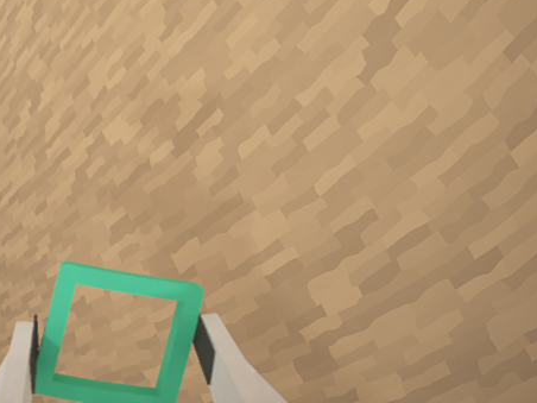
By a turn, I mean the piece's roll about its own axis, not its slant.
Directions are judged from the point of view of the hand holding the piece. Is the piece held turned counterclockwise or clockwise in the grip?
Clockwise
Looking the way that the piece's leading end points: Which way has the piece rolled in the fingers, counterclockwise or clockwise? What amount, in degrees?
Clockwise, 13°
